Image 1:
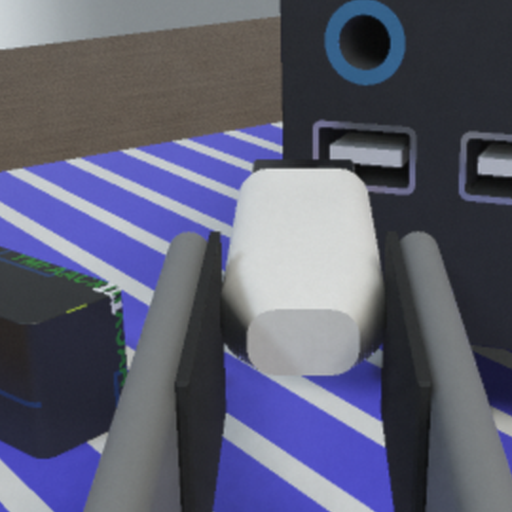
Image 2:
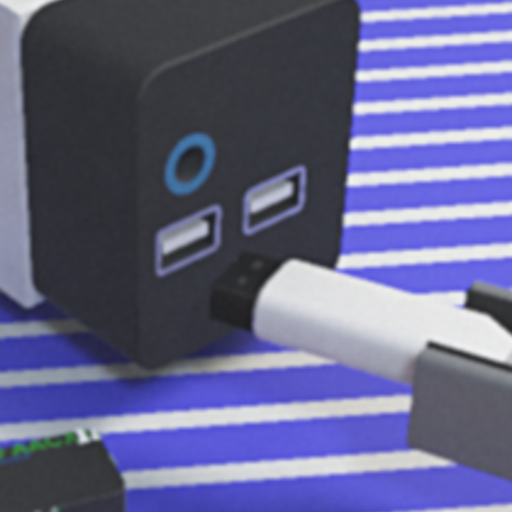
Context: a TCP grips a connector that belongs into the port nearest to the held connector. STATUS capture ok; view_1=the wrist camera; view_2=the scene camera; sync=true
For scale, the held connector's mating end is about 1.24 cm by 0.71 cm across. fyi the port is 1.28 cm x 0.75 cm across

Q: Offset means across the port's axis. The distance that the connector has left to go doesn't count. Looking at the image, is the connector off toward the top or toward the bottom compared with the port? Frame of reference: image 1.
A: It's off toward the bottom of the image.
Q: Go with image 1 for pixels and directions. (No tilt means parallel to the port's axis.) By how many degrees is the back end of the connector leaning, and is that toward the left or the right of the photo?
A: 21°, toward the right.
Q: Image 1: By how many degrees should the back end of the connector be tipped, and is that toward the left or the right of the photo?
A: 21°, toward the left.
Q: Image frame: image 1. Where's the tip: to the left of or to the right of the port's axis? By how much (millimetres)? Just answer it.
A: Left, 3.4 mm
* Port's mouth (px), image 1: [363, 157]
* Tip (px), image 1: [303, 187]
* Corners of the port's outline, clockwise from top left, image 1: [318, 126], [410, 133], [409, 189], [318, 180]
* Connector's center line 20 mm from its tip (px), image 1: [303, 238]
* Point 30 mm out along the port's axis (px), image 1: [281, 223]
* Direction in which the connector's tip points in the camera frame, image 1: [0.00, -0.41, 0.91]
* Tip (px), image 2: [226, 284]
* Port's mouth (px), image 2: [188, 240]
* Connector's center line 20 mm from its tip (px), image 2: [336, 317]
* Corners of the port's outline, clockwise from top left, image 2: [160, 234], [216, 208], [215, 245], [160, 271]
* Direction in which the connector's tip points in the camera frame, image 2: [-0.85, -0.31, 0.43]
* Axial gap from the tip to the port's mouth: 13.7 mm
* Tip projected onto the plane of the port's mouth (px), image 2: [173, 250]
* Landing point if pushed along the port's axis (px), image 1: [339, 159]
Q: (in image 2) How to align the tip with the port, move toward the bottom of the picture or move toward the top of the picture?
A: Up
